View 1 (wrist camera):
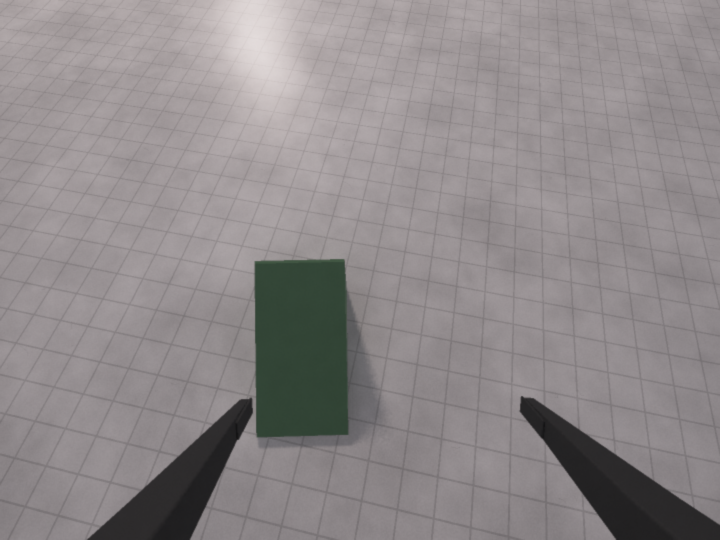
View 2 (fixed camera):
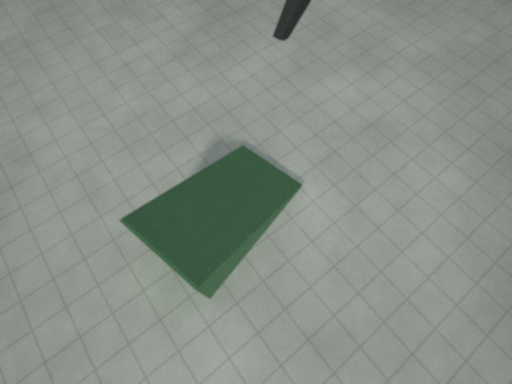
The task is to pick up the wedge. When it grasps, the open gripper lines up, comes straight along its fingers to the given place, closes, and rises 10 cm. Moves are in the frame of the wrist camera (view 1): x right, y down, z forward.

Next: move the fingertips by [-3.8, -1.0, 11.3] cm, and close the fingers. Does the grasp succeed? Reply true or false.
true

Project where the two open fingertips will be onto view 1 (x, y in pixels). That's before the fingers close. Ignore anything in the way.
[246, 325] and [387, 325]

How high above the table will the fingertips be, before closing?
1.5 cm

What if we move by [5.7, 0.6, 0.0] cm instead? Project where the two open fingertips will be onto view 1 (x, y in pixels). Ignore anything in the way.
[414, 421] and [680, 419]

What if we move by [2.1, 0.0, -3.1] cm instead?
[297, 450] and [651, 448]

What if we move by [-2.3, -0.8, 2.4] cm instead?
[214, 363] and [439, 362]

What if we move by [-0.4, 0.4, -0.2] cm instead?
[239, 418] and [511, 417]

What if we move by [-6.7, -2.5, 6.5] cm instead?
[163, 312] and [340, 312]

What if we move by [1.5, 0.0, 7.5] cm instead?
[320, 354] and [487, 354]
